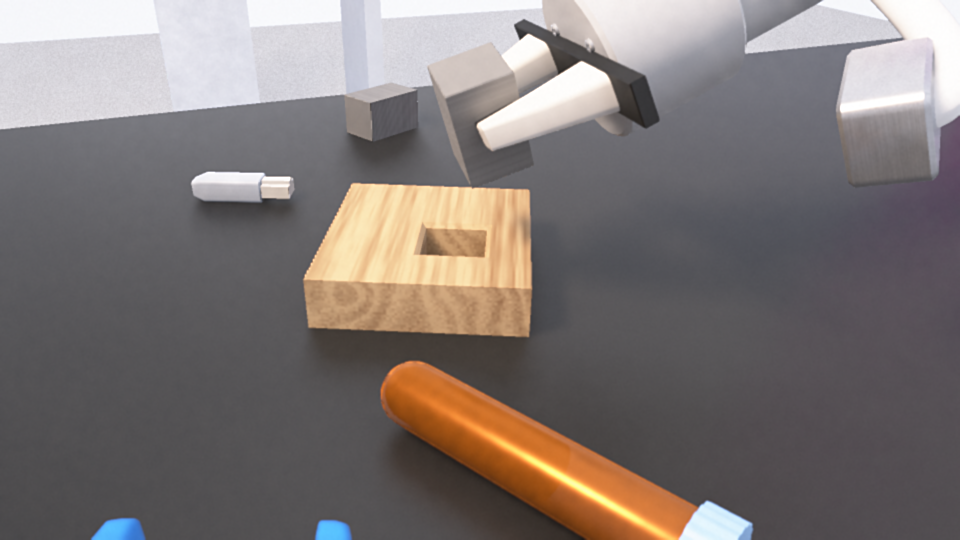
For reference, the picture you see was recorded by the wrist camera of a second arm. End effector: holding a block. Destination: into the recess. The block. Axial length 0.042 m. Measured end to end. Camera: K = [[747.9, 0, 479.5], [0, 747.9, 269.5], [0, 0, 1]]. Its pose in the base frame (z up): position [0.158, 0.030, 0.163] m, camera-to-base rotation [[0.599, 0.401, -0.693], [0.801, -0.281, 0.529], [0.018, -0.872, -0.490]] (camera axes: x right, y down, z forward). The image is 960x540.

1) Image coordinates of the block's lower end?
[493, 160]
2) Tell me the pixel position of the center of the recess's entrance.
[454, 239]
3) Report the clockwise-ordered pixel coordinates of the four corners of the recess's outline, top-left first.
[426, 223], [487, 226], [484, 255], [418, 252]
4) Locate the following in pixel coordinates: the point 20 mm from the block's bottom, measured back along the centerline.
[482, 119]
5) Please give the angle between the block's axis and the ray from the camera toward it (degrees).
54°
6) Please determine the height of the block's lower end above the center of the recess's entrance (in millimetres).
36.6 mm
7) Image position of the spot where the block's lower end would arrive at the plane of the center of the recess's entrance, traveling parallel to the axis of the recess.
[490, 241]
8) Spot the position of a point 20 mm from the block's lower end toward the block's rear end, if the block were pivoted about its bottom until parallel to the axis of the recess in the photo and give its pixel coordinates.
[494, 111]
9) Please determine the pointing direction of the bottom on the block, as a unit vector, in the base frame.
[-0.07, 0.35, -0.93]
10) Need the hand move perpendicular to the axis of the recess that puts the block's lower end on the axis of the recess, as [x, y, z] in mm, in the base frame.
[-10.7, -11.5, 0.0]
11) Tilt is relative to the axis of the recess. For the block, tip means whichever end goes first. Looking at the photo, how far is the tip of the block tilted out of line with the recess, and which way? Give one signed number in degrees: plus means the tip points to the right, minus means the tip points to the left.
14°
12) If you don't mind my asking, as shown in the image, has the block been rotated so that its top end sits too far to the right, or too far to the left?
Its top end sits 14° too far to the left.
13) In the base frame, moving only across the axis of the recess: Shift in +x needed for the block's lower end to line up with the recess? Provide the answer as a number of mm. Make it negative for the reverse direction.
-10.7
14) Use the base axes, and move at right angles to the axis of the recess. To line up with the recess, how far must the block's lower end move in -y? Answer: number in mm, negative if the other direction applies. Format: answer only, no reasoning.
11.5
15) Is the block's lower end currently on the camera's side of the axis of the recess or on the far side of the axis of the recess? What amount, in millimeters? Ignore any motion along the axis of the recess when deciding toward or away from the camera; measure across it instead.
Camera's side, 1.7 mm
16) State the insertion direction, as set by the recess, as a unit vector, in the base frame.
[0.00, 0.00, -1.00]
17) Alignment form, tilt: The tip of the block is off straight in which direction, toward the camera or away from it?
The tip is off straight by 16° away from the camera.
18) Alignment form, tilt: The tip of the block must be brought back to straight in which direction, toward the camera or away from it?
The tip must be brought back 16° toward the camera.
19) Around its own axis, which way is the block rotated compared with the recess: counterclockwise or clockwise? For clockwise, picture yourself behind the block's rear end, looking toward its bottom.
Counterclockwise
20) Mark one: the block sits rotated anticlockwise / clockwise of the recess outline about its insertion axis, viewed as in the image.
anticlockwise
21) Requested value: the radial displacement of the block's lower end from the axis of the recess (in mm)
15.7 mm
